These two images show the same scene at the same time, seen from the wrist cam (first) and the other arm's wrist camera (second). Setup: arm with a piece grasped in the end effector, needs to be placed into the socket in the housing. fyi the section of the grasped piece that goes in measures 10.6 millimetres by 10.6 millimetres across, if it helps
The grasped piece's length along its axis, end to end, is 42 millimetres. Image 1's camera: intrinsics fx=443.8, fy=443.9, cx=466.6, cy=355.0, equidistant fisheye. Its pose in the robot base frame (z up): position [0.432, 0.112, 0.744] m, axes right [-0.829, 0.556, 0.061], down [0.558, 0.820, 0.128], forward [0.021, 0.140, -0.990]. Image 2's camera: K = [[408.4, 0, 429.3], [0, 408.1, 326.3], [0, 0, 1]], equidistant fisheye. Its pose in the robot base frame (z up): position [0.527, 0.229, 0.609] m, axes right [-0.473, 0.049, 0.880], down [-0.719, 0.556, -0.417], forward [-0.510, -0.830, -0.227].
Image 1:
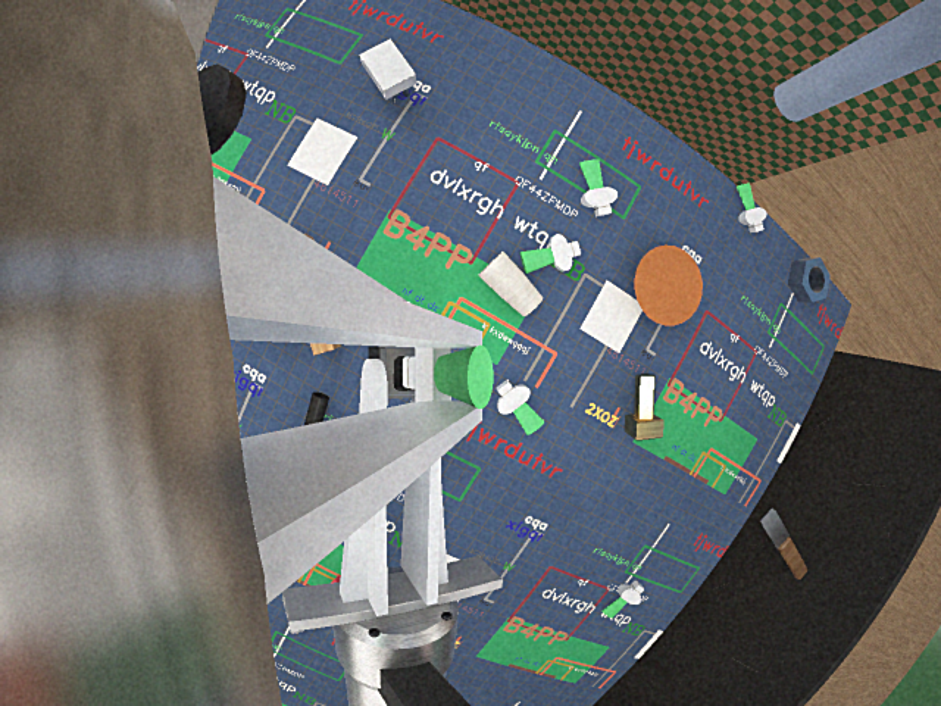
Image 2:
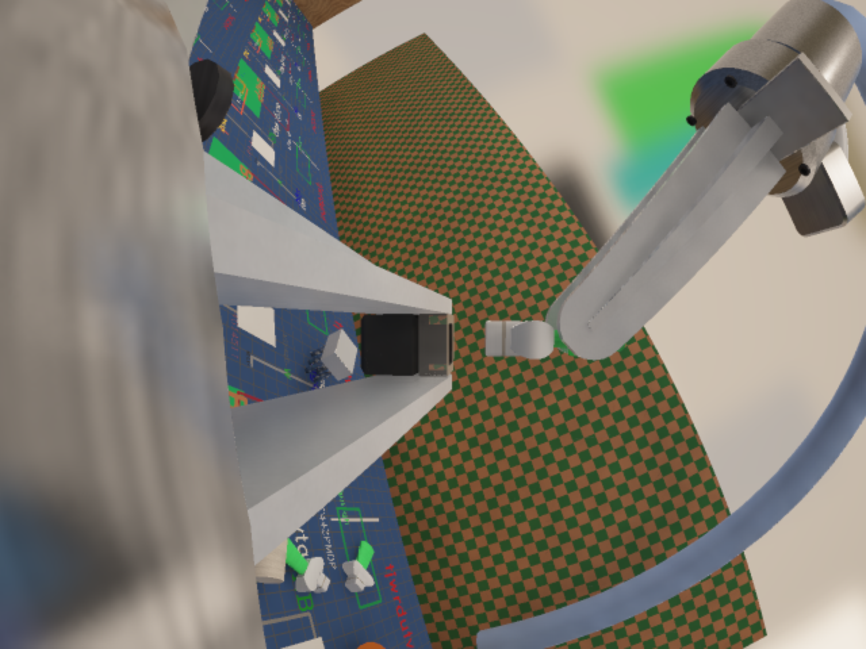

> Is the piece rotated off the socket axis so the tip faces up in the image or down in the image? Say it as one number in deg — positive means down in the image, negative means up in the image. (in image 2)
-1
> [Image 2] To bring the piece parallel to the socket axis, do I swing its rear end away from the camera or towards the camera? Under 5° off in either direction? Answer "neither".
neither
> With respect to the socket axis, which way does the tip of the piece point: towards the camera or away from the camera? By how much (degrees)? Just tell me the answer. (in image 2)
Towards, 3°
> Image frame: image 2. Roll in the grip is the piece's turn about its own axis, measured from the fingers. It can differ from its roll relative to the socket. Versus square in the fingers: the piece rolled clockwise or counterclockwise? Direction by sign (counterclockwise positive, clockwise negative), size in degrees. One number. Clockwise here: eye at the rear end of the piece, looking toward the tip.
0
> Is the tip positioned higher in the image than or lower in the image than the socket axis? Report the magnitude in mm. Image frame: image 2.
Higher, 2 mm
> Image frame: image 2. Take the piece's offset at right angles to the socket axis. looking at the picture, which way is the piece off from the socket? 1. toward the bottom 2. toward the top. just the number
2
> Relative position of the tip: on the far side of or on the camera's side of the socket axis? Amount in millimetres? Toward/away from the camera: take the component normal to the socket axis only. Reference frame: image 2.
Far side, 1 mm
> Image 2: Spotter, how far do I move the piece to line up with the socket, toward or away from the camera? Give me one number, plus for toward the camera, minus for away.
+1 mm
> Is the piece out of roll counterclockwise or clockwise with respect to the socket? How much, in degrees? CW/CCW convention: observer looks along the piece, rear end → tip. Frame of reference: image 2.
0°
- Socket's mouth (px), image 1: (410,373)
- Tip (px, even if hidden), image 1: (416,372)
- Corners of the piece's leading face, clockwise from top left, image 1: (402,357), (429,357), (429,386), (402,387)
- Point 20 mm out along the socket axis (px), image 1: (432,378)
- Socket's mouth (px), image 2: (450,343)
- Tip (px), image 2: (485,338)
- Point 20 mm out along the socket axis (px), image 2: (516,344)
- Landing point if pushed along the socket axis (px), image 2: (451,337)
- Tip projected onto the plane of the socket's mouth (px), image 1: (405,369)
